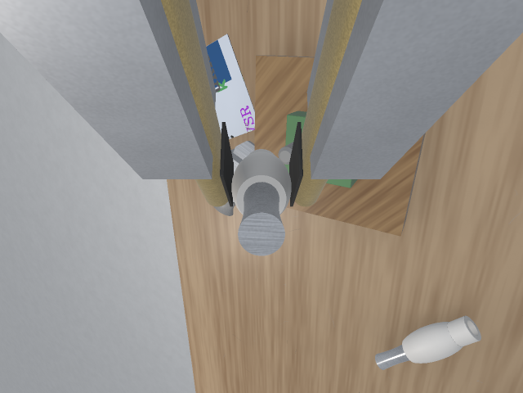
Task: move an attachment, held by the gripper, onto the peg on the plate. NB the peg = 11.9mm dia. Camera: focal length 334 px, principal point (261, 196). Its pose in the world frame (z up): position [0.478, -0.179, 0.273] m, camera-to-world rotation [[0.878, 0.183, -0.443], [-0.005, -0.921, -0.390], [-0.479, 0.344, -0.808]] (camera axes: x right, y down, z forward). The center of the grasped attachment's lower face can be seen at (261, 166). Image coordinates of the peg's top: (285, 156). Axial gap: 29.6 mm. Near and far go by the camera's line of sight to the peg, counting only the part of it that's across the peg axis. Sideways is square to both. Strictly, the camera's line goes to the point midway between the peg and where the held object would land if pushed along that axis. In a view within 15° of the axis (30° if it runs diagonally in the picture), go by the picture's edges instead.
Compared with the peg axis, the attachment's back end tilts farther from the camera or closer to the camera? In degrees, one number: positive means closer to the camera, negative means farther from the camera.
26.9

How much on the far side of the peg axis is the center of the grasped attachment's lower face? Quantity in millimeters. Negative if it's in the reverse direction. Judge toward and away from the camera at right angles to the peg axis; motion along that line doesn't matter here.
0.0

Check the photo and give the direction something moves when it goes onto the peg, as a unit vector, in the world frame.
[0.00, 0.00, -1.00]

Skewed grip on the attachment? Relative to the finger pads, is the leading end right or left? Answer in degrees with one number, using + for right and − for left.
0.0

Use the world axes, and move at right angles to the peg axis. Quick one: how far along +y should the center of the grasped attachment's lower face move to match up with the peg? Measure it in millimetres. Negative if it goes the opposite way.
-1.8
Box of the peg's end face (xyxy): [279, 150, 290, 162]
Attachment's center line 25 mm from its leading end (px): (261, 177)
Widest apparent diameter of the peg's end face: 12 px
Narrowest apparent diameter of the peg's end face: 11 px
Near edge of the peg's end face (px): (289, 153)
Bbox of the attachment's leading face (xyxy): [244, 149, 278, 182]
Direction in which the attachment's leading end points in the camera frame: [0.00, -0.31, 0.95]
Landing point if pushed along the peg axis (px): (283, 153)
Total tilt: 29.0 degrees
